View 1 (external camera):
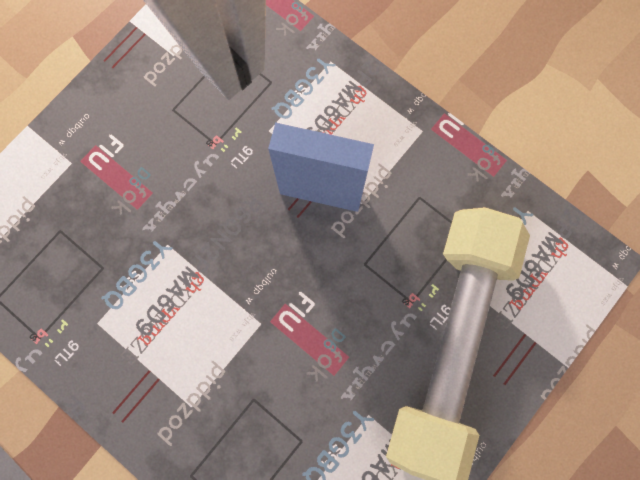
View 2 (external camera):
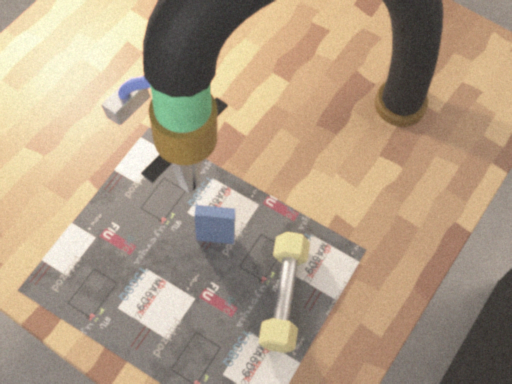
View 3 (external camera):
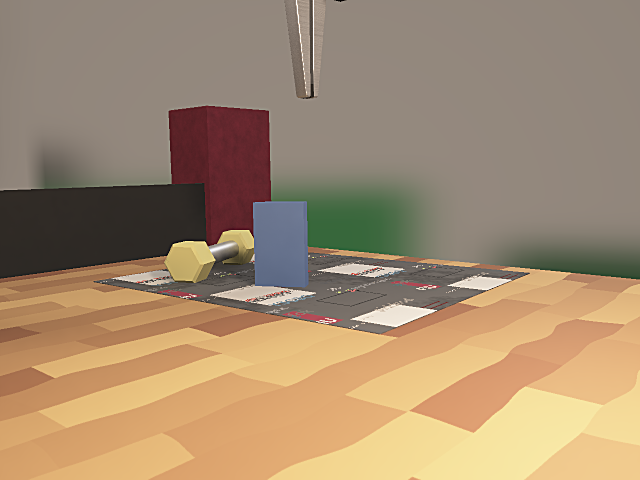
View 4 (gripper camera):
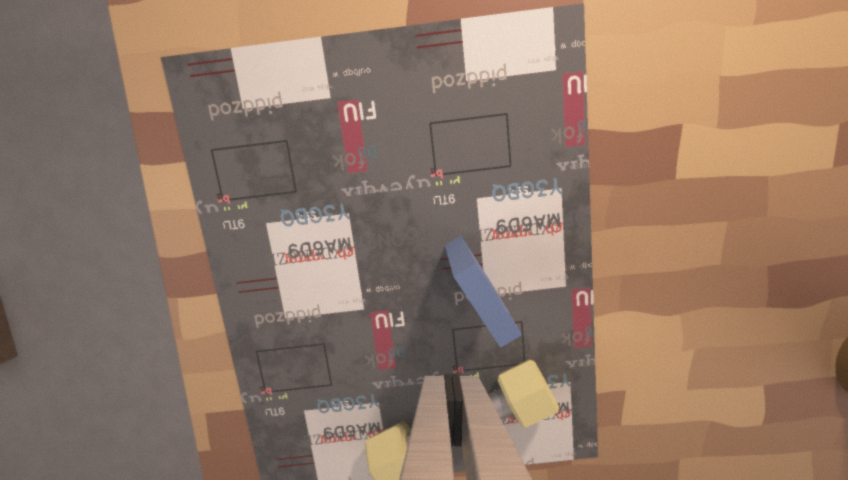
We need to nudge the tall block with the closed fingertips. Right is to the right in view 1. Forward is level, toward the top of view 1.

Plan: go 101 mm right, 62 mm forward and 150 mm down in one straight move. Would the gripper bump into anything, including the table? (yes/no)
no
